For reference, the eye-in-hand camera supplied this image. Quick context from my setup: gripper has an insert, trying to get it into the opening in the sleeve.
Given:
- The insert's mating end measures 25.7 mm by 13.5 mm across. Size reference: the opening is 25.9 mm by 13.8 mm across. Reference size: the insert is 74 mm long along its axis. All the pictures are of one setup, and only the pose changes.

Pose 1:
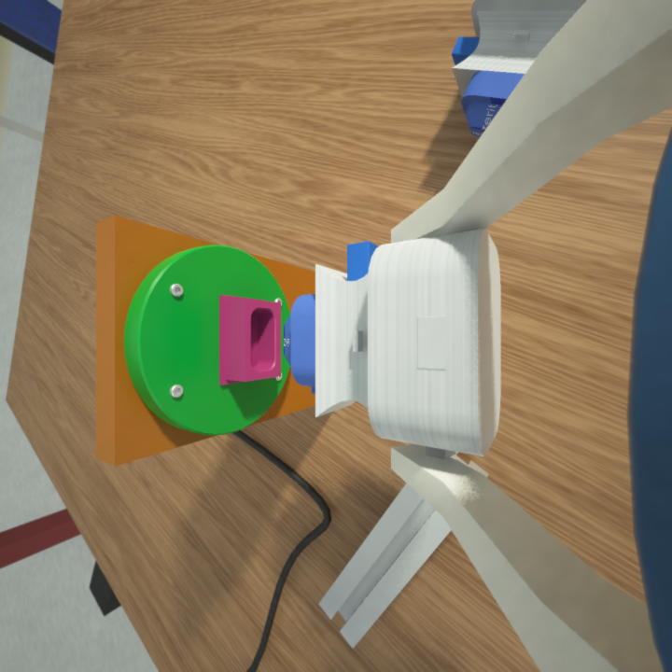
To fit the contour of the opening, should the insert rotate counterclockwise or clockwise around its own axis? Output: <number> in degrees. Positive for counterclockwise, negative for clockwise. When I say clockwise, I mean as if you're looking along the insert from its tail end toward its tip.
0
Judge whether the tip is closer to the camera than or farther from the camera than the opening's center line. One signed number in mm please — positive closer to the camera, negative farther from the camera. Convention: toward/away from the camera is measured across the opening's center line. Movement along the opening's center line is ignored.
0.0
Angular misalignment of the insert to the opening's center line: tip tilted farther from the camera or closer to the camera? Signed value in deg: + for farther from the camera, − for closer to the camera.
0
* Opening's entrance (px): (264, 339)
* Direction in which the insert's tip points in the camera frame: [-0.85, 0.00, 0.53]

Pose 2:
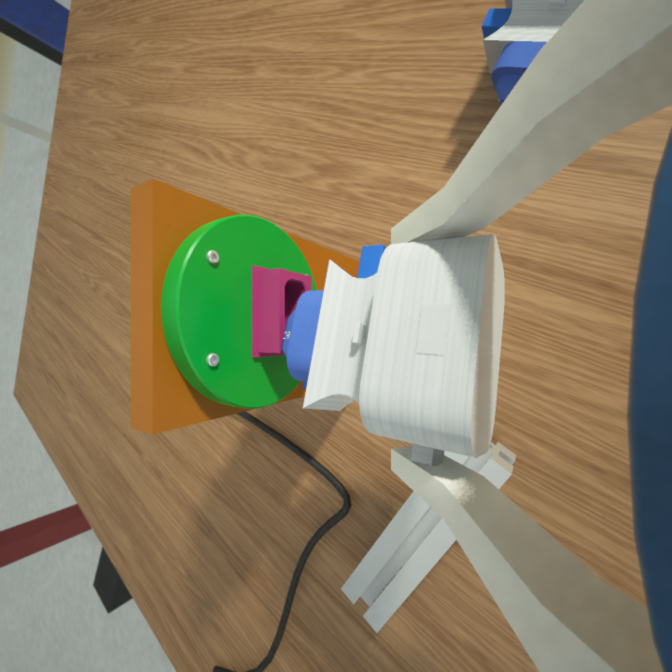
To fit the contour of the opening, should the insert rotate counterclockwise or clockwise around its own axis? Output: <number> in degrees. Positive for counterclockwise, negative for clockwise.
+13
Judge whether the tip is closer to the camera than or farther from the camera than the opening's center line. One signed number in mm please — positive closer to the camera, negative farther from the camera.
+5.9
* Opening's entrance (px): (296, 312)
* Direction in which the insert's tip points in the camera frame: [-0.84, -0.05, 0.54]

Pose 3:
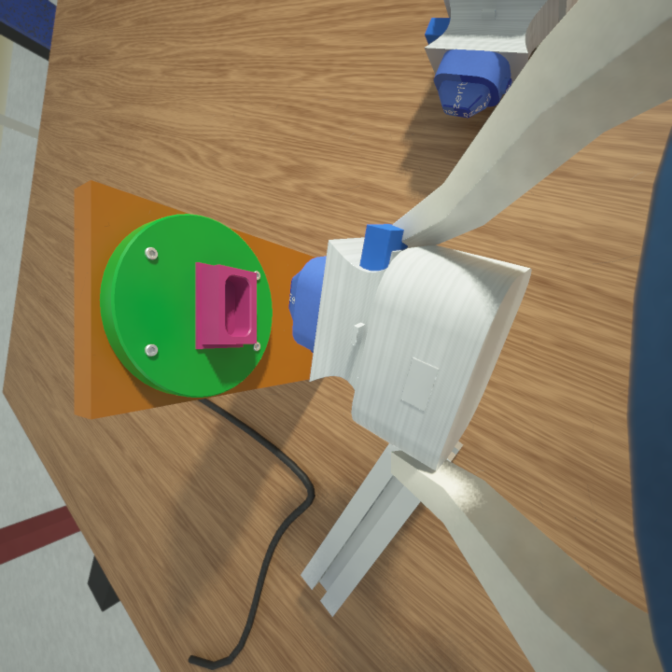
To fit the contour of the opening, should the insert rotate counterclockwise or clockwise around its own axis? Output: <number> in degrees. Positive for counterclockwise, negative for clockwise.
-16
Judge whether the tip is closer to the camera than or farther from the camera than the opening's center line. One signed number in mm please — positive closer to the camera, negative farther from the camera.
-2.6
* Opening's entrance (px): (239, 306)
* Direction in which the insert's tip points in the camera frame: [-0.79, -0.37, 0.50]

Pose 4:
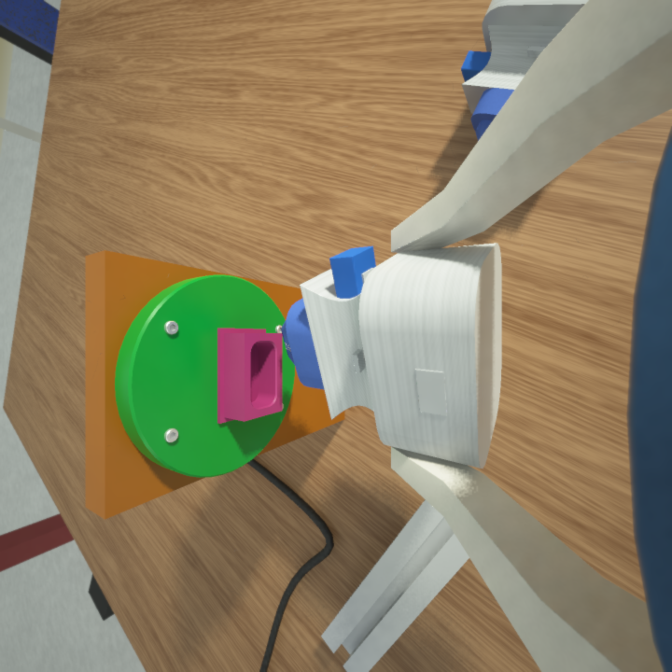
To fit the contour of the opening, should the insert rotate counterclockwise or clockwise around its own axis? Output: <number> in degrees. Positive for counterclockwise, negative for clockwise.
-25
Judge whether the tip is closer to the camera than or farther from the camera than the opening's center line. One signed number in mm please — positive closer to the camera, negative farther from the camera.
-4.4
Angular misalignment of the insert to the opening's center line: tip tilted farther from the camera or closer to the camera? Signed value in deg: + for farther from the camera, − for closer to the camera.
0
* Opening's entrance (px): (264, 374)
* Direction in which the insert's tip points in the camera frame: [-0.84, -0.05, 0.54]

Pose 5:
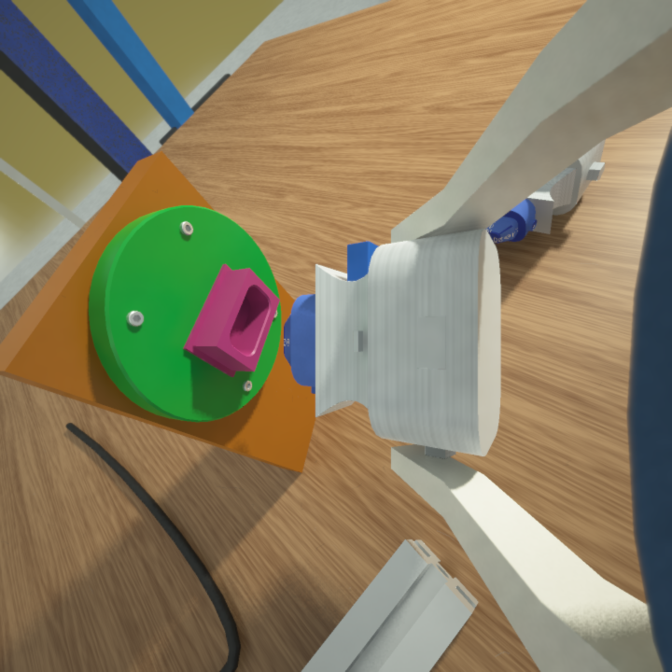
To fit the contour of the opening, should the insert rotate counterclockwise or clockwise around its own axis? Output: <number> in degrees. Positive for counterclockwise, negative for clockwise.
-29
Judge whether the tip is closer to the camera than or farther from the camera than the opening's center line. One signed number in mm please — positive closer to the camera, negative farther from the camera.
-12.6
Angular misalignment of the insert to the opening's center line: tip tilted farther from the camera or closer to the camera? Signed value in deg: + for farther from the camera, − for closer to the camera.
+5
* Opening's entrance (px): (252, 320)
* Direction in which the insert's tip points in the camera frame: [-0.85, 0.00, 0.53]

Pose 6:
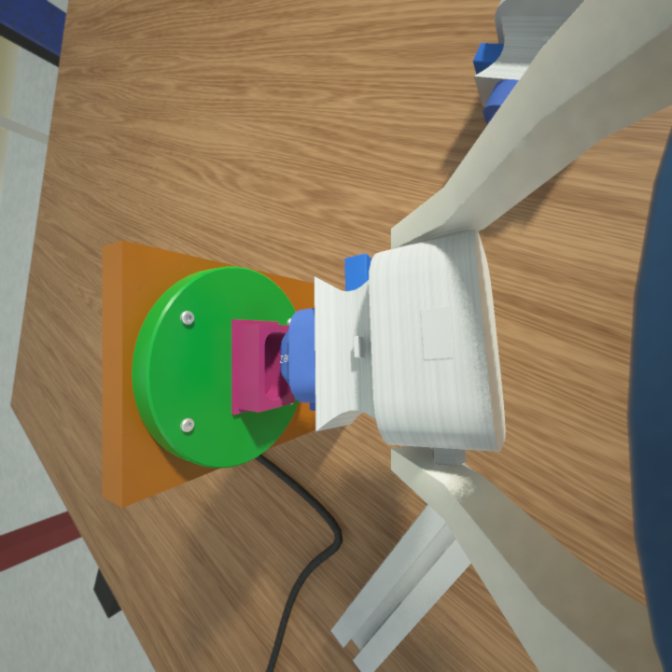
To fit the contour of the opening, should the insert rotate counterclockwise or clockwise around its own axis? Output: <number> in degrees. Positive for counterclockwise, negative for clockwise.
+8
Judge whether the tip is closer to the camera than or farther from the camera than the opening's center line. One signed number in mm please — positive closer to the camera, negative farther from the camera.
+0.5
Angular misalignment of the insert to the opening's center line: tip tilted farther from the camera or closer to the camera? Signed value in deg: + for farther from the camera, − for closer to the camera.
-3
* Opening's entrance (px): (278, 366)
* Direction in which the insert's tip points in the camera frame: [-0.87, 0.10, 0.49]

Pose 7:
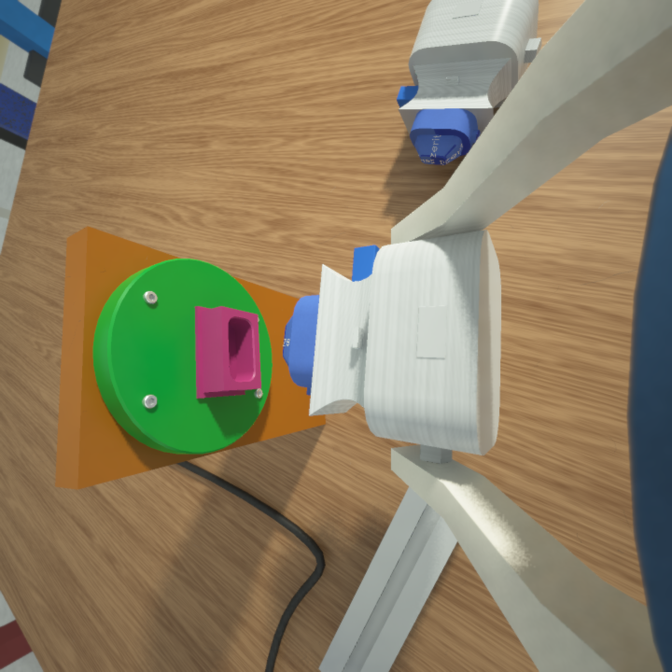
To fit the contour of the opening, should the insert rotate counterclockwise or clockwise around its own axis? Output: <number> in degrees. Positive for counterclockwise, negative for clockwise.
+3
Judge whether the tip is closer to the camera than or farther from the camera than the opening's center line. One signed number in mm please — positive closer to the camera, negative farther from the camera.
-5.4
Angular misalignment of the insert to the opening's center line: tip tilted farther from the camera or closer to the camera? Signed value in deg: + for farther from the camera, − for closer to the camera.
+5
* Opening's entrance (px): (242, 349)
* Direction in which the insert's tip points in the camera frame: [-0.85, 0.00, 0.53]
